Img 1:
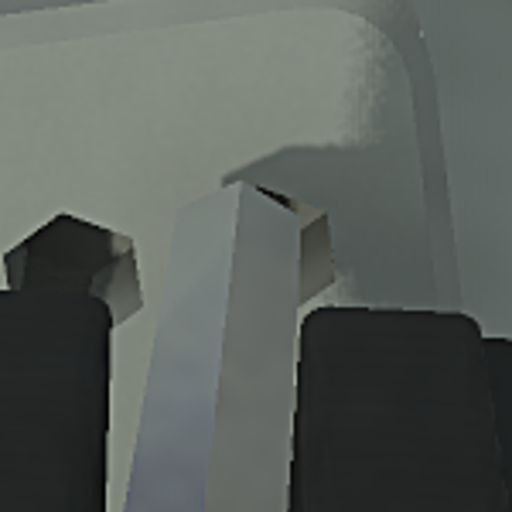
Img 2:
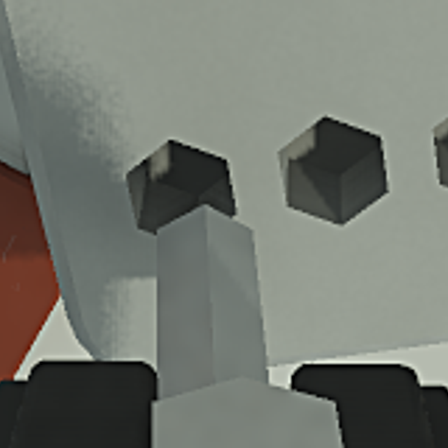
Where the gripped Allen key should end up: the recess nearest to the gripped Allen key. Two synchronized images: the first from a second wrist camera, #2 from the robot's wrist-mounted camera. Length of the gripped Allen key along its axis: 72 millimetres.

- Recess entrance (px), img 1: x=266, y=255
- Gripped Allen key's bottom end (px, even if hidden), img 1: x=237, y=242
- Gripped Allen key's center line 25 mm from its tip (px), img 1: x=214, y=458
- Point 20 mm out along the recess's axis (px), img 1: x=278, y=415
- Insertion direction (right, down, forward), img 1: [-0.02, -0.23, 0.97]
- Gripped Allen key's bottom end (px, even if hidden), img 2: x=204, y=252
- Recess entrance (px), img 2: x=181, y=194
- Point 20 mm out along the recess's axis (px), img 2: x=165, y=306
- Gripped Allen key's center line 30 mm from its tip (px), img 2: x=214, y=445
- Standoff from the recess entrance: 4.6 mm
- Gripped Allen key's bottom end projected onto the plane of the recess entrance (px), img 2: x=207, y=228
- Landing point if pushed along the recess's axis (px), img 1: x=236, y=211
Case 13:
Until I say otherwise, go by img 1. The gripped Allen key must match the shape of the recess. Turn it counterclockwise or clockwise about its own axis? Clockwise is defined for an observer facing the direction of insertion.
Counterclockwise
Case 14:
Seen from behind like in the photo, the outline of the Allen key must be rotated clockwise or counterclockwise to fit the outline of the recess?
counterclockwise
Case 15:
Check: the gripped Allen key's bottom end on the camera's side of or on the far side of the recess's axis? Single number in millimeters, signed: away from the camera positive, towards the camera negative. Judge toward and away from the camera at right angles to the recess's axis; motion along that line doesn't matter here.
-3.2
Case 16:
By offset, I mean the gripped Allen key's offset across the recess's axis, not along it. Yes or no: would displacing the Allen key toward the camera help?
No
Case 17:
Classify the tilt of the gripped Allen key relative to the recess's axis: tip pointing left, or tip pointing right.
Right
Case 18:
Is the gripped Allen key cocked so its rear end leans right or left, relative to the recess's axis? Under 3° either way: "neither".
Left
